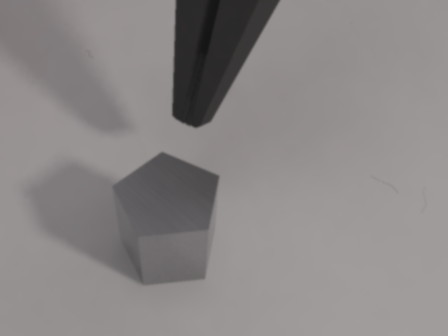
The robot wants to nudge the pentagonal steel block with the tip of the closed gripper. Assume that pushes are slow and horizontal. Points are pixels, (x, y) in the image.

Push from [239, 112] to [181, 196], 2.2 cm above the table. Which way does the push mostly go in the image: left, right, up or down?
down

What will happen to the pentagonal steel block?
It slides along with almost no turn.
